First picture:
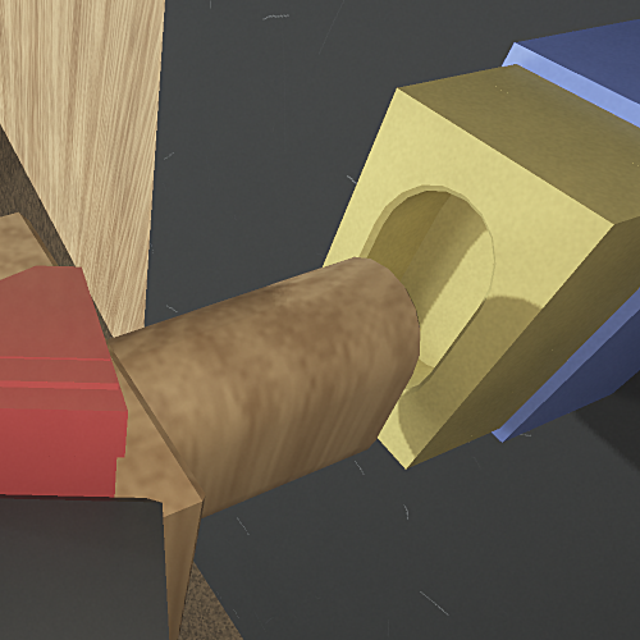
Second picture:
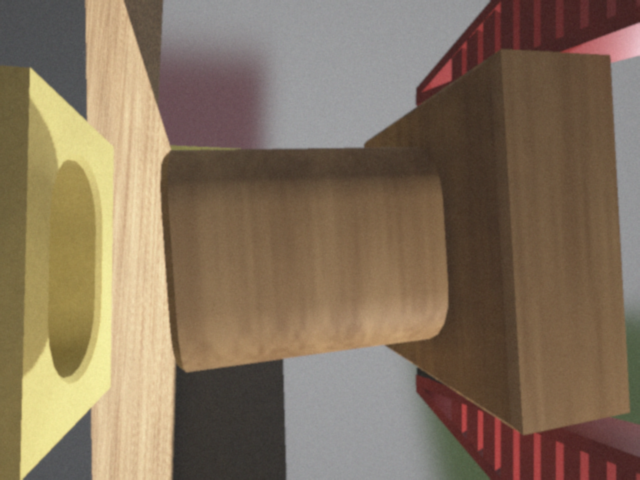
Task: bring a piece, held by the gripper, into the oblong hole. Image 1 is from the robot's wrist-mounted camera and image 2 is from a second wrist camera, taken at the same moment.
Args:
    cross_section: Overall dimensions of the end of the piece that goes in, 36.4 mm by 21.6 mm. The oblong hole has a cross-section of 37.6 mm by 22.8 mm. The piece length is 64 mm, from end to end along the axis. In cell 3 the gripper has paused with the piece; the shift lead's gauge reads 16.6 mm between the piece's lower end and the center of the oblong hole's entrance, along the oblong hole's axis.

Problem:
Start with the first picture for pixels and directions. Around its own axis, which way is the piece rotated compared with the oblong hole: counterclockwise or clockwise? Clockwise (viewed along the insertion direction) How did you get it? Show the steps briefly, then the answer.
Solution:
Across its tip, its midline runs from (319,326) to (394,401)
Matched to the oblong hole, that would run from (319,324) to (393,403)
So it's rolled about 3° counterclockwise
Answer: counterclockwise

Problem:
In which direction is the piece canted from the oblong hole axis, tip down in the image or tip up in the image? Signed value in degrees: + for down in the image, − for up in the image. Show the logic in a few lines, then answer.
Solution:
Tip at (354,361)
30 mm back along its center line: (192,423)
If it were straight, that would be at (196,418)
The difference has a component of 3.9 px down in the image
At about 6.59 px/mm, that's 3.9 / 6.59 = 0.6 mm
Its tail end leans asin(0.6 / 30) = 1° that way, so its tip points up in the image
Answer: -1

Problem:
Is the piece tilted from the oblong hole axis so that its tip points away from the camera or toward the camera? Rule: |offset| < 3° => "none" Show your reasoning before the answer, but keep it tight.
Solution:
If it were straight, the piece would be seen about 49° from end-on
It's seen about 53° from end-on
Its tail end leans 53 - 49 = 4° away from the camera, so its tip points toward the camera
Answer: toward

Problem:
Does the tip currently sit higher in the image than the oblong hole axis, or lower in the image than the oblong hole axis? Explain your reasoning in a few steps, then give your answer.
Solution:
Tip at (354,361), oblong hole at (401,301)
Gap along the axis ≈ 16.6 mm
Pushed straight in, it lands at (431,334)
Its miss has a component of 40.4 px down in the image
Scale that way ≈ 5.75 px/mm
Offset = 40.4 / 5.75 = 7.0 mm
Answer: lower

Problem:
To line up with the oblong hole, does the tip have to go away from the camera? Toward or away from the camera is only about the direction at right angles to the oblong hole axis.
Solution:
yes

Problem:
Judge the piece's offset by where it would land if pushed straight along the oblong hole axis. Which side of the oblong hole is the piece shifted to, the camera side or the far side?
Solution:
The camera side, 3.8 mm.
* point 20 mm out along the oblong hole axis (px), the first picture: (310,332)
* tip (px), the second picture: (172,261)
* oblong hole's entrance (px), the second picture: (80,266)
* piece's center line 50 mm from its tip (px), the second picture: (442,240)
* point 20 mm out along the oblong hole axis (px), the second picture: (197,265)
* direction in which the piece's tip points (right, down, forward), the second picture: [-0.97, 0.07, -0.24]
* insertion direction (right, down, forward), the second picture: [-0.98, 0.00, -0.21]
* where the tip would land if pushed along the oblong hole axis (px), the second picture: (61,262)
